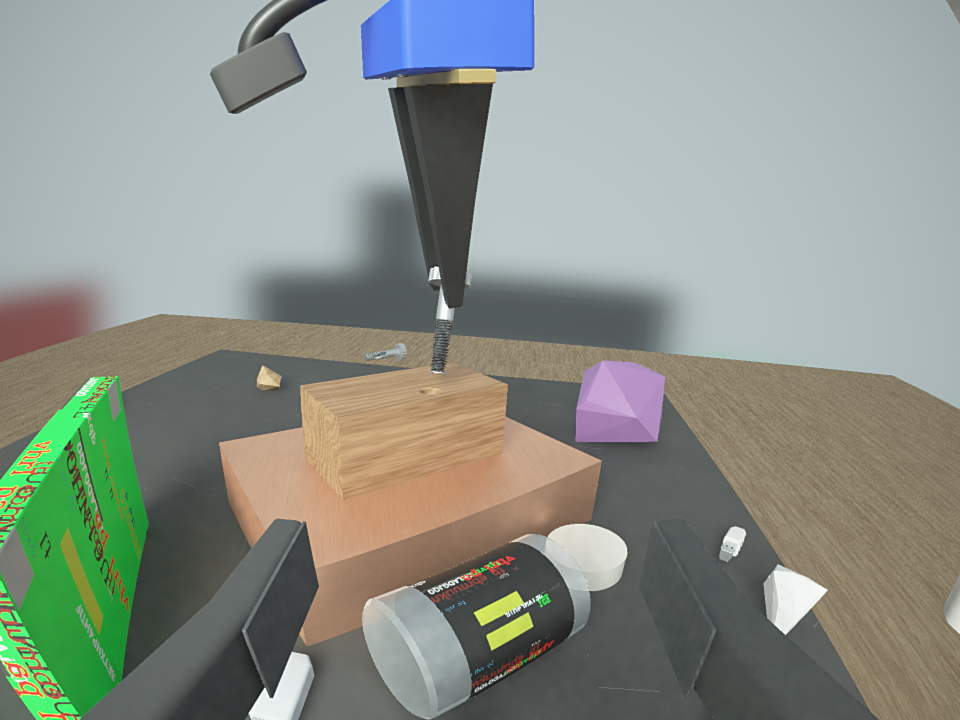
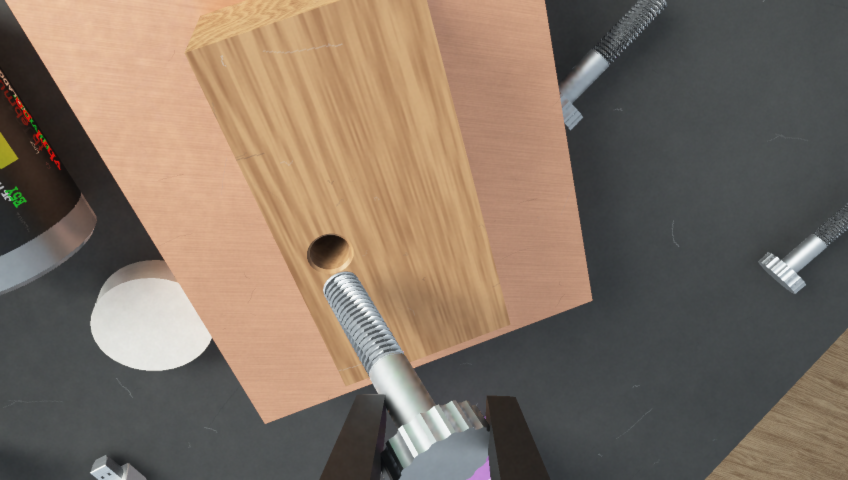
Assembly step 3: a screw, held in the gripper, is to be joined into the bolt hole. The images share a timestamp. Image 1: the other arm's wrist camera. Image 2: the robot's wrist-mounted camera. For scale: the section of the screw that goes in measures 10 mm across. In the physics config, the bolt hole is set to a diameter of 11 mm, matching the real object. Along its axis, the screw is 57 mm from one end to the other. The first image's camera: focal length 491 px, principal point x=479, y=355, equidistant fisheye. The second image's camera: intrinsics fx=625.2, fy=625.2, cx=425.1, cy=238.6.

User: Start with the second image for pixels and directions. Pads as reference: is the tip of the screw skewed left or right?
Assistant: Left

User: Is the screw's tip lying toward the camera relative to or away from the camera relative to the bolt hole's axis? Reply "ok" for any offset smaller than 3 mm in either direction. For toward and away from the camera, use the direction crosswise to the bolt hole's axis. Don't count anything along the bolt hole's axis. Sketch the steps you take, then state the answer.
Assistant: The second image: tip at x=340, y=284, bolt hole at x=330, y=254
The first image: tip at x=437, y=373, bolt hole at x=431, y=391
Let g be the gap along the axis, d the offset away from the second image's camera, and s the offset to the right in the second image
s ≈ 0.9 mm
In the second image it looks 8.4 mm out along the axis: 0.51 g + 0.86 d = 8.4
In the first image it looks 10.1 mm out along the axis: 0.95 g + 0.13 d + 0.29 s = 10.1
Solving: g = 9.8 mm, d = 3.9 mm
So: Away

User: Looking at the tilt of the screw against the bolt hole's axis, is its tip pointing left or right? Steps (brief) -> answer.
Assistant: Tip at x=340, y=284
50 mm back along its center line: x=428, y=437
If it were straight, that would be at x=368, y=424
The difference has a component of 58.3 px right
At about 4.95 px/mm, that's 58.3 / 4.95 = 11.8 mm
Its rear end leans asin(11.8 / 50) = 14° that way, so its tip points left
So: Left

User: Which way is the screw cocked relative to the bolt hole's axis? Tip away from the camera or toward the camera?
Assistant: Toward
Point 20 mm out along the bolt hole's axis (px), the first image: x=432, y=356
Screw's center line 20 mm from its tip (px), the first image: x=442, y=337
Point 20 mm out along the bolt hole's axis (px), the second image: x=338, y=295
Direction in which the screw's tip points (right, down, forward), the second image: [-0.46, -0.60, 0.66]
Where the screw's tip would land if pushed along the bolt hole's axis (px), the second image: x=336, y=265
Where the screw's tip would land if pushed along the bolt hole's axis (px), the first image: x=436, y=390
